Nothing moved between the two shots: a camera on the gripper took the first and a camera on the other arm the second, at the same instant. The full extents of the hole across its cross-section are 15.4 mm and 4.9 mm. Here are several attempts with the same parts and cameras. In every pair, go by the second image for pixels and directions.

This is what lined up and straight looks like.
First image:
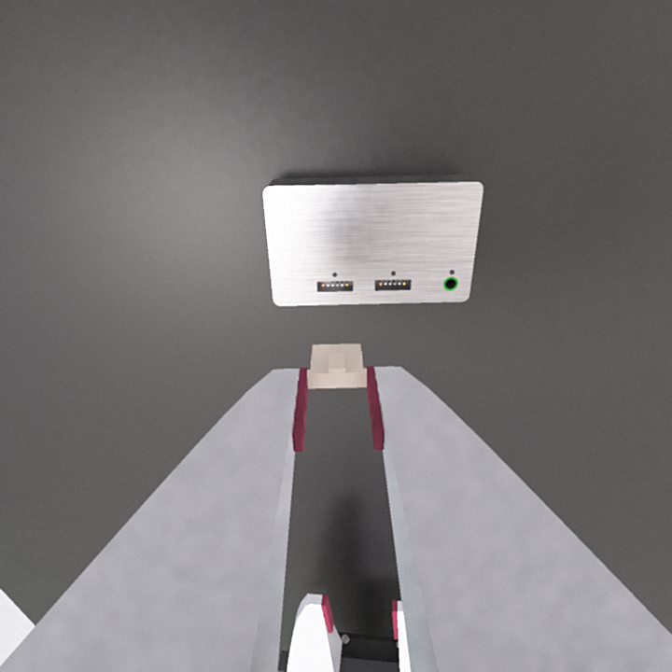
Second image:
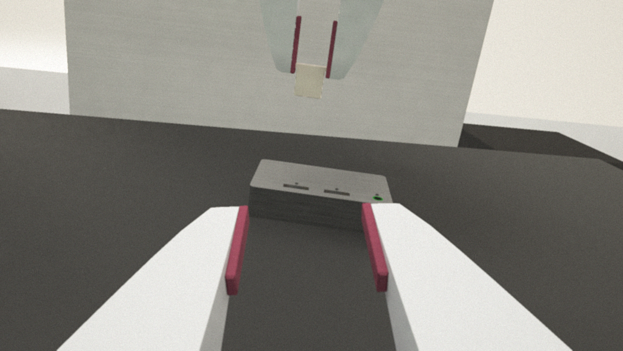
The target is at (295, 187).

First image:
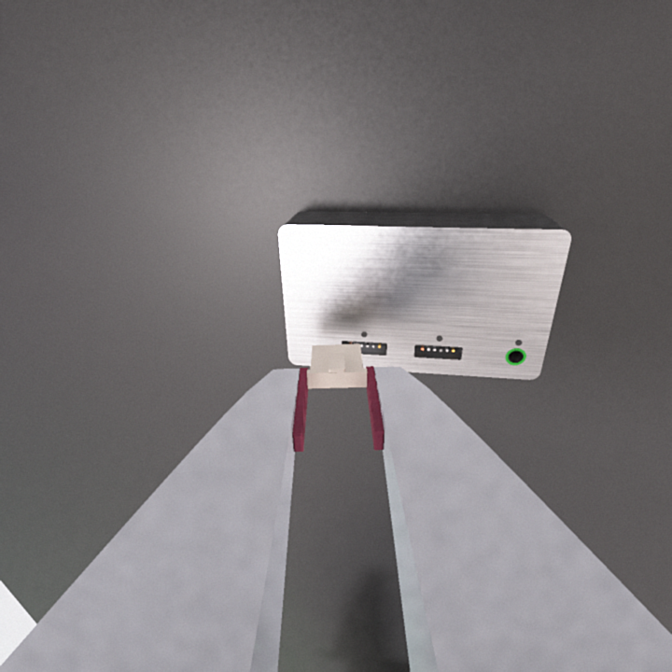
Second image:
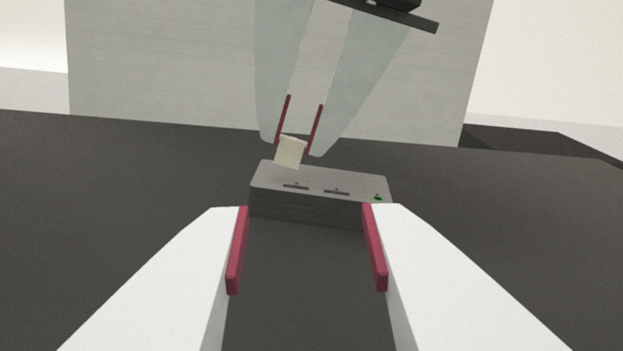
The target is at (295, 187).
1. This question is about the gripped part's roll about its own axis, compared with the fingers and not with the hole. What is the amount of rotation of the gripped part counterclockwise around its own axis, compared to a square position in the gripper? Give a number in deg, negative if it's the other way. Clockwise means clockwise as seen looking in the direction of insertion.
0

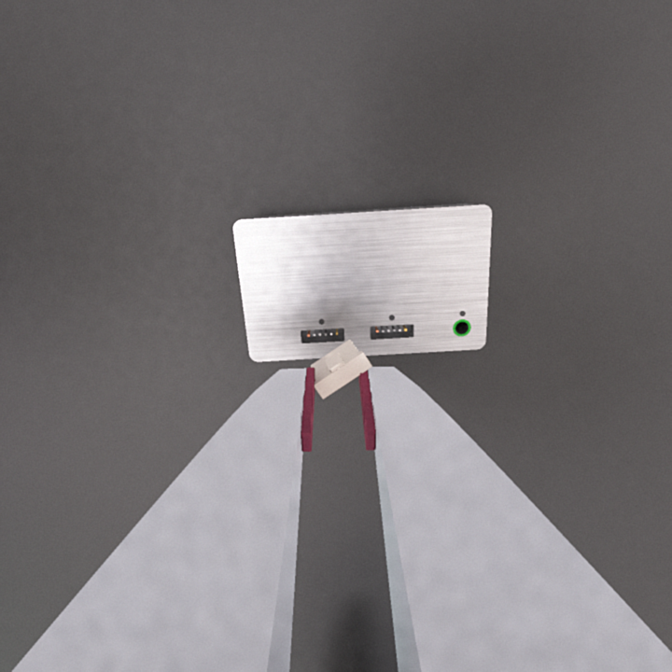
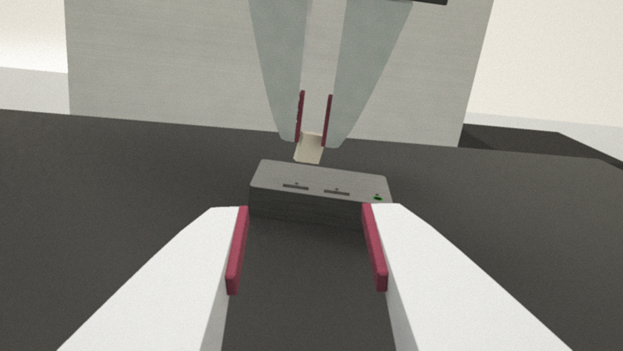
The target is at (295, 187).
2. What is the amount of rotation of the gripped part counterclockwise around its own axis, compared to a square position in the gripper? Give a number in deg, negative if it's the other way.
31
